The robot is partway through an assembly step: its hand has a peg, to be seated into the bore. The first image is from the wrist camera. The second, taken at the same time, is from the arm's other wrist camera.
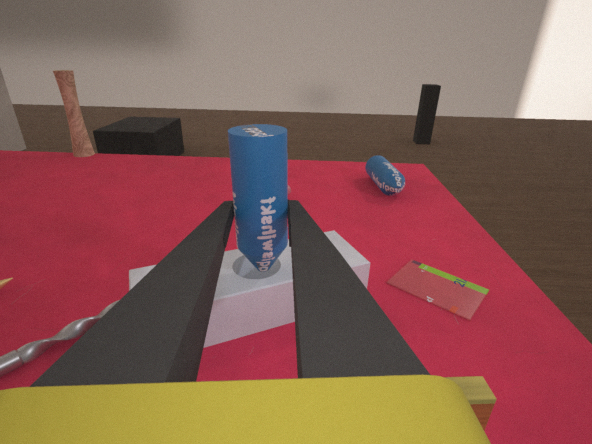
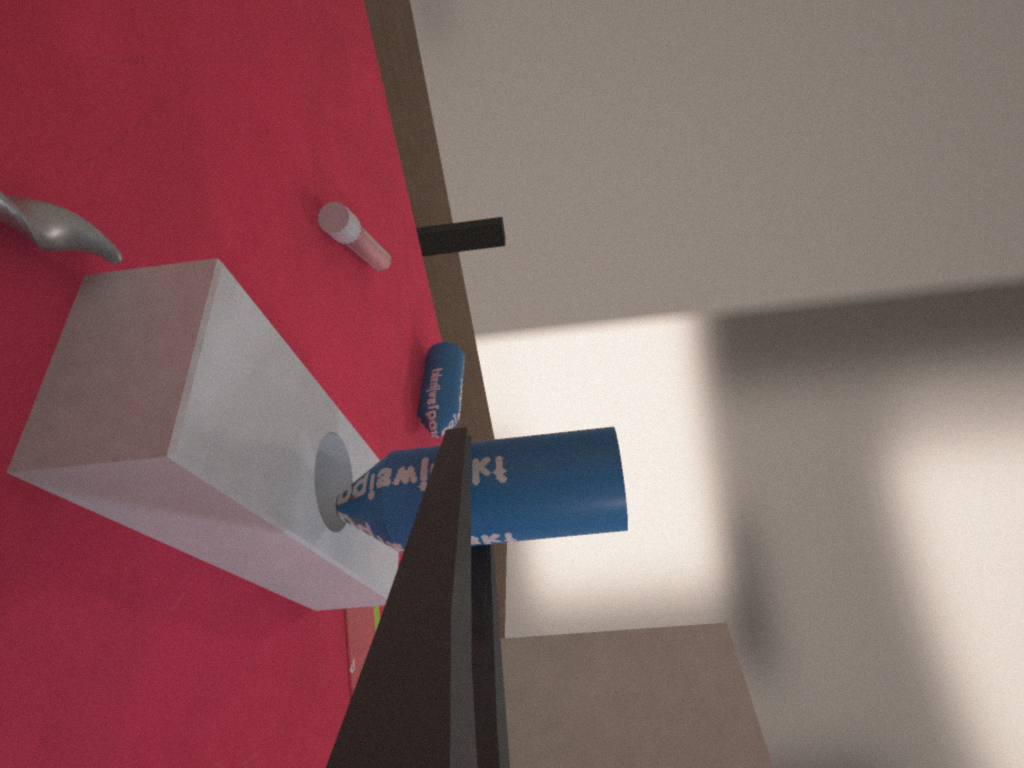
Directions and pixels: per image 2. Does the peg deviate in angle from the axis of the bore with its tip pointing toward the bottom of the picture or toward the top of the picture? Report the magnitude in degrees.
down, 1°
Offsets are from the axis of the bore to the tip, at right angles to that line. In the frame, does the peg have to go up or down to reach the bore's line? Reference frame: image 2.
It has to go up in the frame.
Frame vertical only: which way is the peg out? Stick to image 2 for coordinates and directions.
Toward the bottom
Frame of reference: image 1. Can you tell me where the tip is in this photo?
[263, 268]
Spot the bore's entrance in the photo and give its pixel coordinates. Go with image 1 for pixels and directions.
[256, 265]
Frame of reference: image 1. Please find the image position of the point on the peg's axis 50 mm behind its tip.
[259, 174]
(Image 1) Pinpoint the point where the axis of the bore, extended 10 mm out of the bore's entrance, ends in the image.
[256, 248]
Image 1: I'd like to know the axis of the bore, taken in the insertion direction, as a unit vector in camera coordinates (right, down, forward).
[-0.02, 0.89, 0.45]
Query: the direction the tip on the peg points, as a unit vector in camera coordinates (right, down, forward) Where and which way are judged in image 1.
[-0.01, 0.90, 0.45]
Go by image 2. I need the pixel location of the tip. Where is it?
[340, 506]
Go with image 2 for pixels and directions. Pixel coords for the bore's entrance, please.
[335, 481]
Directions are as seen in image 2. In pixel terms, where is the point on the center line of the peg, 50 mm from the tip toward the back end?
[539, 486]
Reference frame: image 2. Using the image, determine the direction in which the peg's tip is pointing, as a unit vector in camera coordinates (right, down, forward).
[-0.99, 0.12, 0.09]
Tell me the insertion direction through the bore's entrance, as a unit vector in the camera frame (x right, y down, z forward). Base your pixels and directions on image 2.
[-0.99, 0.11, 0.08]
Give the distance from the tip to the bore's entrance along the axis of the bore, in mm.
1 mm
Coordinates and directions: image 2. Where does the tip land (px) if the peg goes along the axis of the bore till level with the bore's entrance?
[335, 506]
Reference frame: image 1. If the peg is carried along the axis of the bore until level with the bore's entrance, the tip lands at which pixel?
[263, 270]
